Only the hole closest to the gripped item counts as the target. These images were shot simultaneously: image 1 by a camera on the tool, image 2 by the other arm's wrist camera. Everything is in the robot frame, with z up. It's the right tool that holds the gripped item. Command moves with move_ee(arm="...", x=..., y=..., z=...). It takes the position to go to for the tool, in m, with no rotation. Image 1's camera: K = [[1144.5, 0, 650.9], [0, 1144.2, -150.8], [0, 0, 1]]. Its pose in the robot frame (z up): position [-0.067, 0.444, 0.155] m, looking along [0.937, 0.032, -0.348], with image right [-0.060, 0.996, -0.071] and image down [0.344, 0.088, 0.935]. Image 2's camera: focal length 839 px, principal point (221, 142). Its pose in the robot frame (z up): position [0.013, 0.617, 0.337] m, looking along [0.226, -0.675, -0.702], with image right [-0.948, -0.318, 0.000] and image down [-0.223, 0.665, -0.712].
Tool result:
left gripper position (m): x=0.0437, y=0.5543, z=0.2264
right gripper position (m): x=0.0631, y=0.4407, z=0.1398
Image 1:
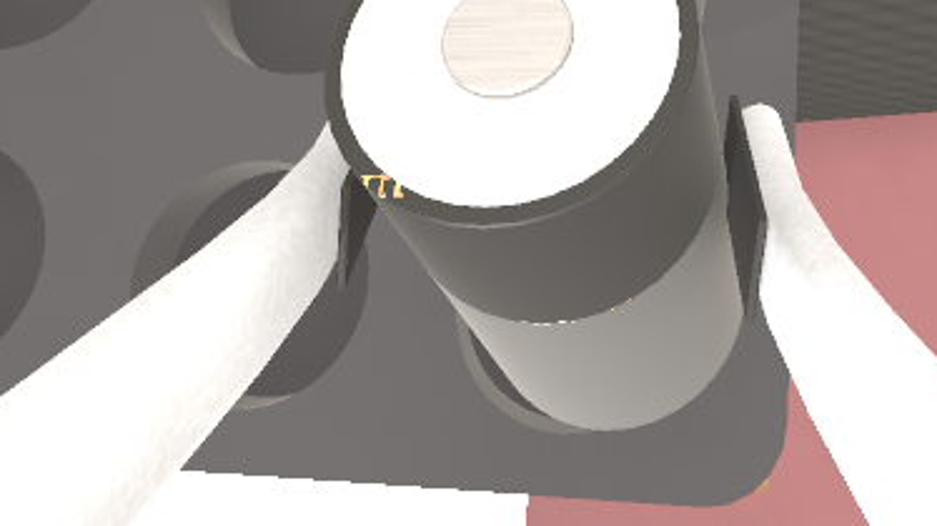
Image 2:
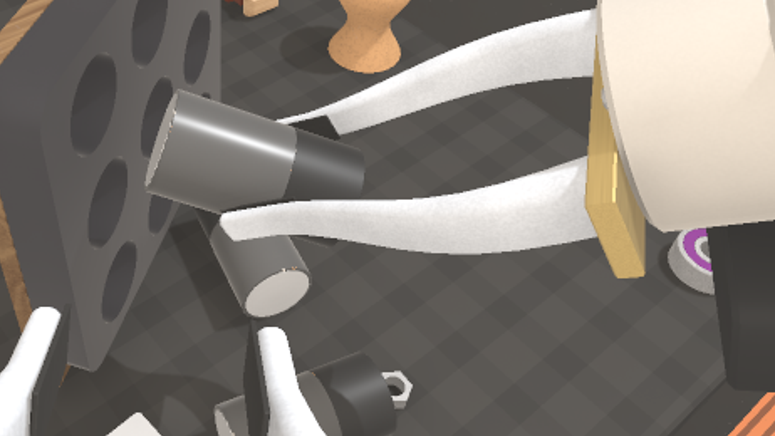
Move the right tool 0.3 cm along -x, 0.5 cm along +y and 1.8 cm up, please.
move_ee(arm="right", x=0.0601, y=0.4457, z=0.1578)
